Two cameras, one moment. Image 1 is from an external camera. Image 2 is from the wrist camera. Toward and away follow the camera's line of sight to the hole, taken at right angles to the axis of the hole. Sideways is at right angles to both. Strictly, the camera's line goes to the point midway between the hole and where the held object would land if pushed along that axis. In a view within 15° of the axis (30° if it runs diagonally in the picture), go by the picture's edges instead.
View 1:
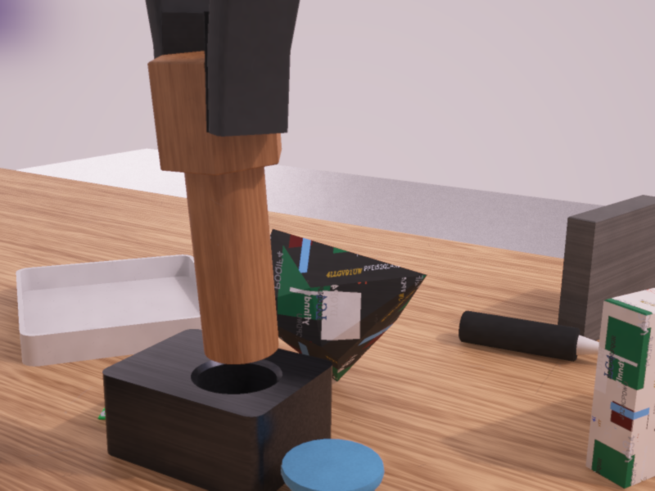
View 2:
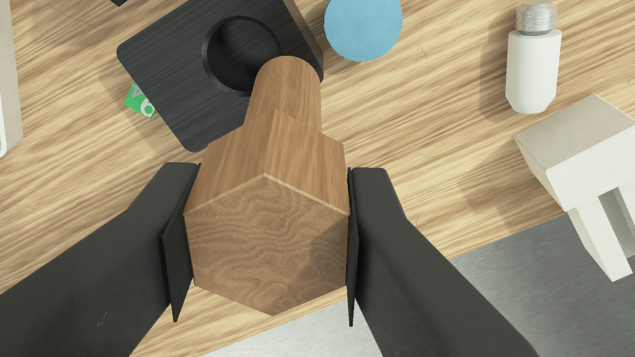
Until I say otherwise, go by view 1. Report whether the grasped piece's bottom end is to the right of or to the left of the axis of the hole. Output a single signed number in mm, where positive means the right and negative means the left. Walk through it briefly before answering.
Tip at (241, 347), hole at (236, 374)
Gap along the axis ≈ 20.5 mm
Pushed straight in, it lands at (242, 399)
Its miss has a component of 5.3 px to the right
Scale that way ≈ 2.64 px/mm
Offset = 5.3 / 2.64 = 2.0 mm
Final answer: 2.0
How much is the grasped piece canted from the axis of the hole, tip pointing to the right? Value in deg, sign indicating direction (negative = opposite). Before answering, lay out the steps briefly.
Tip at (241, 347)
50 mm back along its center line: (228, 214)
If it were straight, that would be at (239, 212)
The difference has a component of 11.0 px to the left
At about 2.93 px/mm, that's 11.0 / 2.93 = 3.8 mm
Its back end leans asin(3.8 / 50) = 4° that way, so its tip points to the right
Final answer: 4
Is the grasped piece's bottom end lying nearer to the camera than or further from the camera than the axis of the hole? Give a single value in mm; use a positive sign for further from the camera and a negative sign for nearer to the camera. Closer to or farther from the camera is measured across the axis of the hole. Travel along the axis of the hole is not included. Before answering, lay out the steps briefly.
View 1: tip at (241, 347), hole at (236, 374)
View 2: tip at (287, 87), hole at (242, 57)
Let g be the gap along the axis, d the offset away from view 1's camera, and s the offset to the right in view 1
s ≈ 2.0 mm
In view 1 it looks 9.7 mm out along the axis: 0.91 g + 0.41 d = 9.7
In view 2 it looks 21.6 mm across the axis (right is positive): -0.99 d - 0.15 s = 21.6
Solving: g = 20.6 mm, d = -22.1 mm
Final answer: -22.1
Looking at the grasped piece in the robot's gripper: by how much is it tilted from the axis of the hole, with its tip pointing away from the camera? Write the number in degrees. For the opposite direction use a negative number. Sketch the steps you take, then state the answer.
If it were straight, the grasped piece would be seen about 68° from end-on
It's seen about 65° from end-on
Its back end leans 68 - 65 = 3° nearer to the camera, so its tip points further from the camera
Final answer: 3
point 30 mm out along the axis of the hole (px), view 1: (235, 302)
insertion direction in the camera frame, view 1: [-0.01, 0.96, 0.26]
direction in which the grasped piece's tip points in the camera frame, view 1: [0.05, 0.95, 0.32]
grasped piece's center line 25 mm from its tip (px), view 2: (284, 113)
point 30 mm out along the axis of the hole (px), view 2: (231, 76)
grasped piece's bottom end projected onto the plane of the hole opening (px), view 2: (290, 74)
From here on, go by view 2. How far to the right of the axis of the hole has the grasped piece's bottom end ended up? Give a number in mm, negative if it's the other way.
22.2
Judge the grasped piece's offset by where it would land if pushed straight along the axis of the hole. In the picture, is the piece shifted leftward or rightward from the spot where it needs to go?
It's shifted rightward.
